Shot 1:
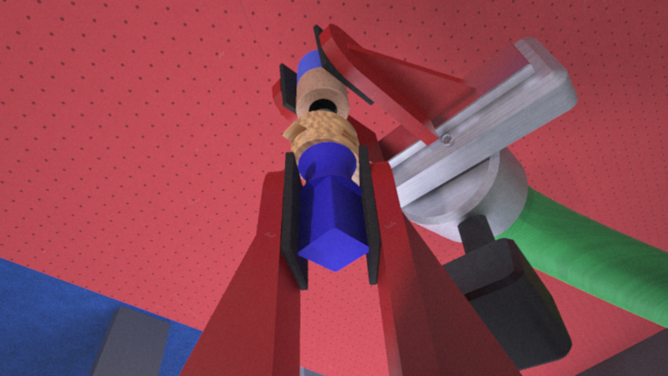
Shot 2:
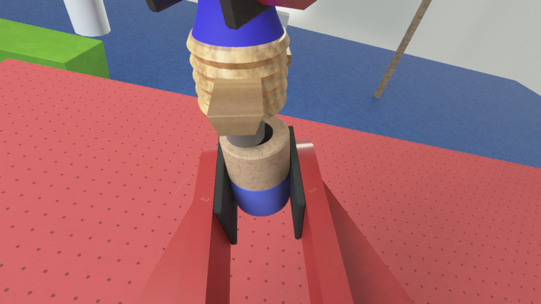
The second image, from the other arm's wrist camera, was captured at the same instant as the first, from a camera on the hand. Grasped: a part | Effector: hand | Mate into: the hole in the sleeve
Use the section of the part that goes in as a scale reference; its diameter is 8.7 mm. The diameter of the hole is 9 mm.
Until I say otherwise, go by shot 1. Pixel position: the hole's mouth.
(323, 111)
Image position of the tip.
(323, 120)
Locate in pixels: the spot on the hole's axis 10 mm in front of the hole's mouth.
(324, 131)
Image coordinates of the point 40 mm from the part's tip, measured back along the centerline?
(331, 214)
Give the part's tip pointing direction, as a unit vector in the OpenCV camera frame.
[-0.07, -0.68, 0.73]
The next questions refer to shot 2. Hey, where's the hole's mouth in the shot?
(254, 132)
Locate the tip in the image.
(245, 135)
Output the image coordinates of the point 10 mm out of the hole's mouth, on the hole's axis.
(249, 96)
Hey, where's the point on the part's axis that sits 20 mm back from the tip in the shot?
(239, 47)
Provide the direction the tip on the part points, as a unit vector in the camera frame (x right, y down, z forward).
[-0.01, 0.75, 0.66]
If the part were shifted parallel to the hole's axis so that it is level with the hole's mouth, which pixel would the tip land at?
(246, 139)
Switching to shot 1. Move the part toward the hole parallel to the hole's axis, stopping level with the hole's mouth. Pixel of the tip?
(323, 118)
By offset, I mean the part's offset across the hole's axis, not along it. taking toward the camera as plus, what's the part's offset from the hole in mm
-2.8 mm
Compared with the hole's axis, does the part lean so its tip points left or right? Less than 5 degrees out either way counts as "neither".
neither
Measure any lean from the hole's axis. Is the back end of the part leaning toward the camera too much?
Yes
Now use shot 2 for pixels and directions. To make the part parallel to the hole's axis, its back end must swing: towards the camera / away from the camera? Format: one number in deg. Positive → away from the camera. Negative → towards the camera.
-3
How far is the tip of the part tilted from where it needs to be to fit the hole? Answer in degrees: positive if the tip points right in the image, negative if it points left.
-5°
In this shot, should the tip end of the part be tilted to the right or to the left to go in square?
It should be tilted to the right.
